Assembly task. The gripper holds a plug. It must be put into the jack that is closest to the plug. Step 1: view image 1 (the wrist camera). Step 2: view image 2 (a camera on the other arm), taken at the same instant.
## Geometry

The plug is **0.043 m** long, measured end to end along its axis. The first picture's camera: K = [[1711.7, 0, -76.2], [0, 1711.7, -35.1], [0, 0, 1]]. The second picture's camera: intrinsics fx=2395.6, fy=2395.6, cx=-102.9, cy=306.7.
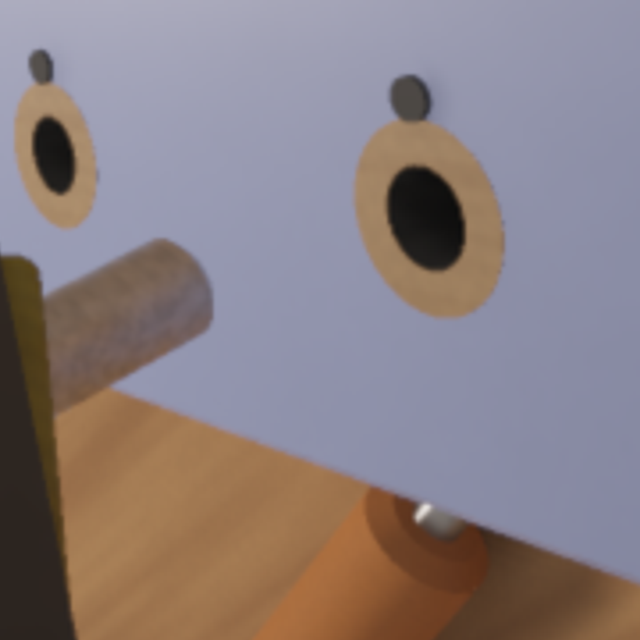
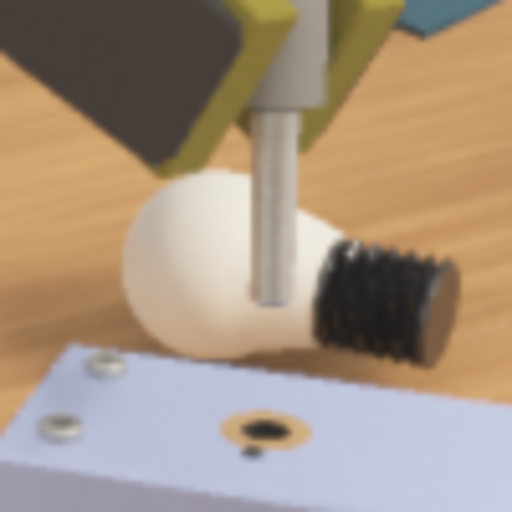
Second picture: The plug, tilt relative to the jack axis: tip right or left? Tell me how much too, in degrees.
right, 2°
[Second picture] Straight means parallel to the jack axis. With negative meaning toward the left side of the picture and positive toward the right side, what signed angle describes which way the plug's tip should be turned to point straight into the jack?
-2°
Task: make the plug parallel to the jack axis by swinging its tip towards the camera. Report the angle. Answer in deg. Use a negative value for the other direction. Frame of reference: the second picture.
-10
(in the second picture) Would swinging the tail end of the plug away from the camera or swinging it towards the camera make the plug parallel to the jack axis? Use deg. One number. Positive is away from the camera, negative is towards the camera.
-10
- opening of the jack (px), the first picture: (425, 218)
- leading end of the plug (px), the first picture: (187, 280)
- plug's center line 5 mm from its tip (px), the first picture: (88, 333)
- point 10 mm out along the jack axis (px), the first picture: (237, 268)
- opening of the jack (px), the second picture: (265, 430)
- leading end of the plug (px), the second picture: (272, 304)
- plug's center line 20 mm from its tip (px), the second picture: (275, 79)
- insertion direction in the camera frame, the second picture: [0.01, 0.92, 0.39]
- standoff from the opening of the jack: 12 mm
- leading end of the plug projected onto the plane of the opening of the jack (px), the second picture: (265, 431)
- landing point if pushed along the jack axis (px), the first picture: (426, 216)
